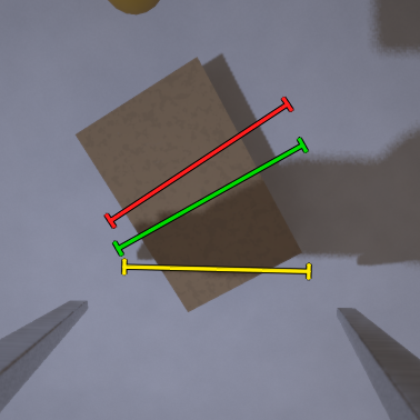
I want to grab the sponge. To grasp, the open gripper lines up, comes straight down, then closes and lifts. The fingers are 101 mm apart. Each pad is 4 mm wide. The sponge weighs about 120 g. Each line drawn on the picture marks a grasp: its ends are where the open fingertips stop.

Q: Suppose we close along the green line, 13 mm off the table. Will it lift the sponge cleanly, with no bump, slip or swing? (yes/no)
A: yes
